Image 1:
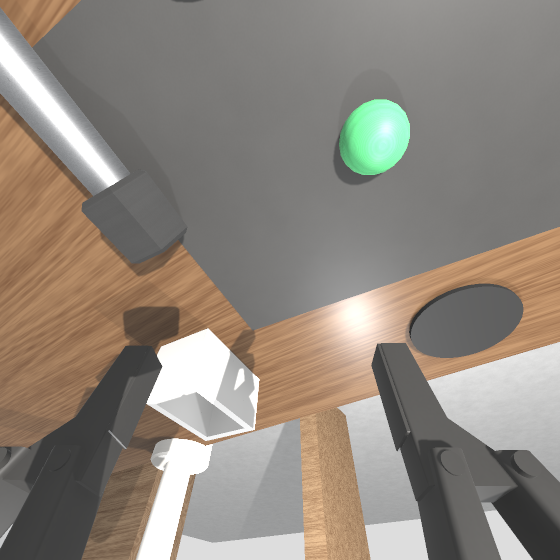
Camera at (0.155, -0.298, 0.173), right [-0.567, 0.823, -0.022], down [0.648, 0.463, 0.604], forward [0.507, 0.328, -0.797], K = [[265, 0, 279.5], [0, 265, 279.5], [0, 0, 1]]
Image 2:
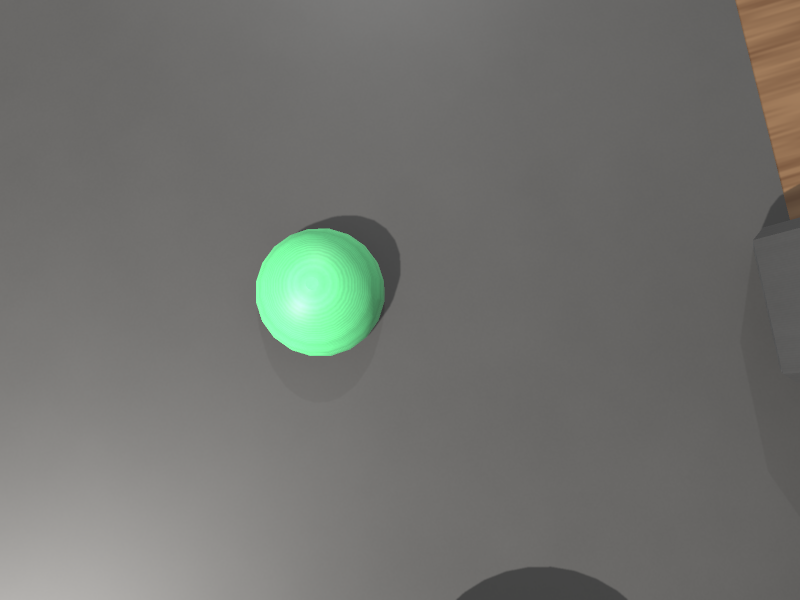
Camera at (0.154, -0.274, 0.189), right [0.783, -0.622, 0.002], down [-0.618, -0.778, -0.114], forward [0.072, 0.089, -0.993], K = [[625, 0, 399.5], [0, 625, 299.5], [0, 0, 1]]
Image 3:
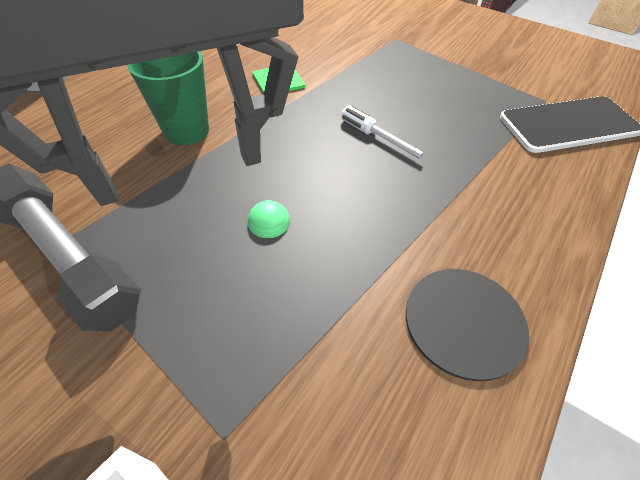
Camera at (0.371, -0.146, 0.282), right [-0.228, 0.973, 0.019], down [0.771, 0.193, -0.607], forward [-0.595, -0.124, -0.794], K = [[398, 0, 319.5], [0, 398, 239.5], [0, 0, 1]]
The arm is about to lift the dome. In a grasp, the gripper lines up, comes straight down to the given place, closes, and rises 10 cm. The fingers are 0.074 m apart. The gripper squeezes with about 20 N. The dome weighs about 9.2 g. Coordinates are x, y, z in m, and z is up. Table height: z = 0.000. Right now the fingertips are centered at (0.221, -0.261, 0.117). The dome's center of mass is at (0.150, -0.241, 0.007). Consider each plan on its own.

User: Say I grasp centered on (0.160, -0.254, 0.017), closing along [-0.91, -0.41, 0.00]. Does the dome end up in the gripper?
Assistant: No

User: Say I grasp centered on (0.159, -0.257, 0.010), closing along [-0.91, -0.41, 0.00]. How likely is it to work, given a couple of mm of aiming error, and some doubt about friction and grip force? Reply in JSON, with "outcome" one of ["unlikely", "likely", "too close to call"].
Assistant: {"outcome": "unlikely"}

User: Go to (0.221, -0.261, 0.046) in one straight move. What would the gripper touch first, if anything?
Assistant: Nothing
